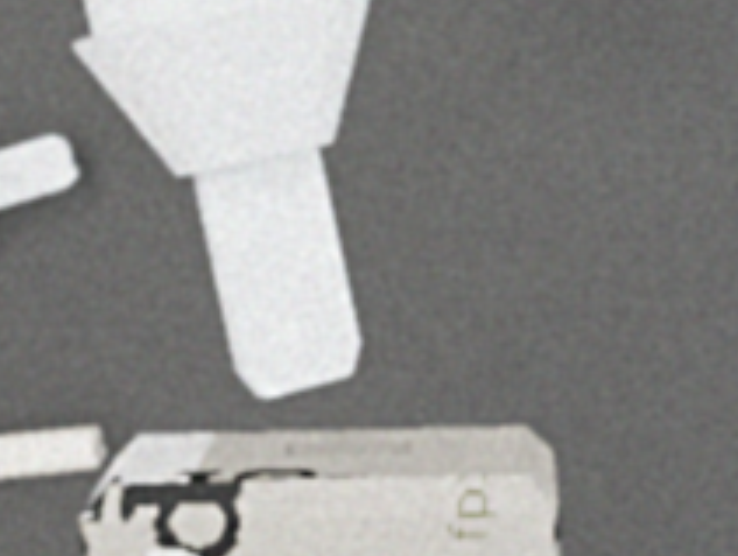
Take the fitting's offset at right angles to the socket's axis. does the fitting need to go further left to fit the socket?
no

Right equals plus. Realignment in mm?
3 mm

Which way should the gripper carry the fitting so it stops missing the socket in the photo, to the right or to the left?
It should carry it to the right.

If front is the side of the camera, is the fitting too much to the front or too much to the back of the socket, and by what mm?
Too much to the front, 4 mm.

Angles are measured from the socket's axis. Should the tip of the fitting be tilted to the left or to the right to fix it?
The tip should be tilted to the left.

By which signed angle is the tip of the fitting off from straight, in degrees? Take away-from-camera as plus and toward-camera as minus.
-7°
